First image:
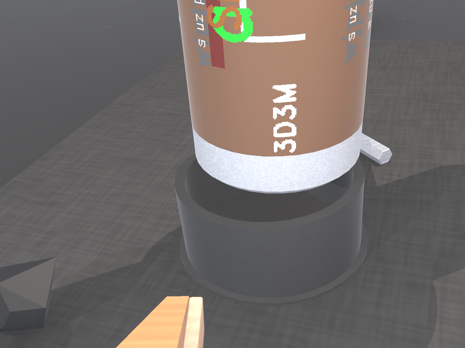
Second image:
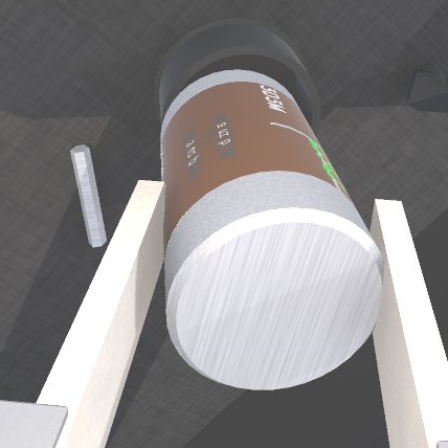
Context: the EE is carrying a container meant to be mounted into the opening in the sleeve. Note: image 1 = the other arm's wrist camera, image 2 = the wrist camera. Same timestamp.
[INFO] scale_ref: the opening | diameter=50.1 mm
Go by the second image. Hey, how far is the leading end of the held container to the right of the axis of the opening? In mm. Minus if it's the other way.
-4.9
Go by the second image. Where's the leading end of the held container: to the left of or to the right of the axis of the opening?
left
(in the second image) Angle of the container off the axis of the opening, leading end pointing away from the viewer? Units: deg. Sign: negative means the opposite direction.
2
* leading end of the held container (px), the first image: (276, 150)
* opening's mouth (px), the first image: (267, 171)
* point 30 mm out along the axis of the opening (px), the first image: (261, 76)
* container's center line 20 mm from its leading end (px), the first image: (275, 89)
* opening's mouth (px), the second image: (243, 121)
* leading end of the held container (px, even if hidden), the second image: (232, 134)
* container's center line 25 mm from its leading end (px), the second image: (242, 171)
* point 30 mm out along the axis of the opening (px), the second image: (258, 166)
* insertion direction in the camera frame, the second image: [-0.19, -0.40, 0.90]
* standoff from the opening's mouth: 4.6 mm
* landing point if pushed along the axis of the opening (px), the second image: (230, 128)
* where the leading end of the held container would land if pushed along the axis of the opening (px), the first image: (277, 164)
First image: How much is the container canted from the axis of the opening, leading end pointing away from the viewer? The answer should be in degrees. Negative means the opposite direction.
1
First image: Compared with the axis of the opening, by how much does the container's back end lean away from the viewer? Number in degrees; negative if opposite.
-1
